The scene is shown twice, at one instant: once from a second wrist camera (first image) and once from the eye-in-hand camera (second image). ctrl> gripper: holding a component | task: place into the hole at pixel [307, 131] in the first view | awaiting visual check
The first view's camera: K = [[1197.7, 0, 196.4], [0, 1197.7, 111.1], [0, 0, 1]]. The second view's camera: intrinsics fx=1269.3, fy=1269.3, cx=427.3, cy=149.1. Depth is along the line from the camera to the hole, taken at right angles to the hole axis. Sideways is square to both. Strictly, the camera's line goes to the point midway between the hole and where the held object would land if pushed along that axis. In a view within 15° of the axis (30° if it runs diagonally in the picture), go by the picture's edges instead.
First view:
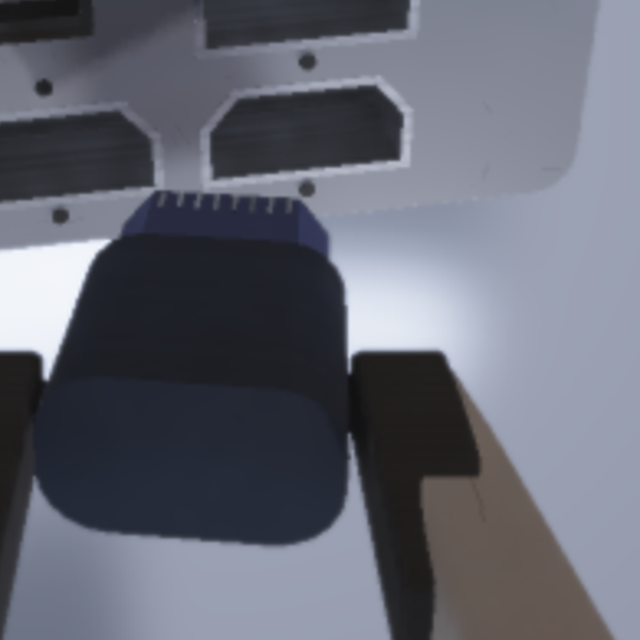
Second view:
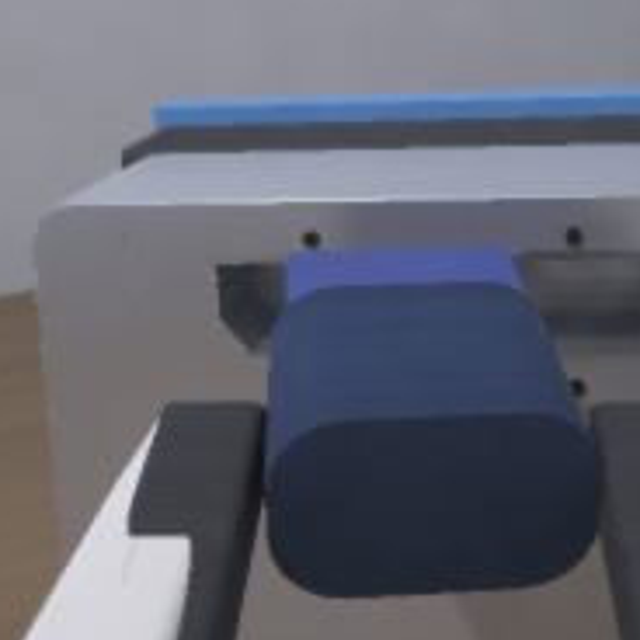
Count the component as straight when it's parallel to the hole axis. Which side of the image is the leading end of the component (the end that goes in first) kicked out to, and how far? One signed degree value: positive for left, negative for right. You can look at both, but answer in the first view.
-10°
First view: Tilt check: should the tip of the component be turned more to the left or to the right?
left
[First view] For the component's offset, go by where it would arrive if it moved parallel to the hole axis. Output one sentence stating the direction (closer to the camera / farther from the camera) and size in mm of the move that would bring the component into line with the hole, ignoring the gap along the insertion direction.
Move it 2.4 mm closer to the camera.
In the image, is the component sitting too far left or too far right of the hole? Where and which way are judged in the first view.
Left
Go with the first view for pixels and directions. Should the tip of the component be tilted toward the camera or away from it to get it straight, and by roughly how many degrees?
Toward the camera, 12°
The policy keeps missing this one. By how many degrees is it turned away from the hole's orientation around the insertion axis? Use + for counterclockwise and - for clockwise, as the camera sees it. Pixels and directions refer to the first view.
-3°
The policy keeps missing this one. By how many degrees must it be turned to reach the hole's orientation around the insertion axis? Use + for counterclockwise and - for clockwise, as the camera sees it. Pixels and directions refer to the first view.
3°
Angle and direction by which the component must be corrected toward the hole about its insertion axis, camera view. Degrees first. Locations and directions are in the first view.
3° counterclockwise
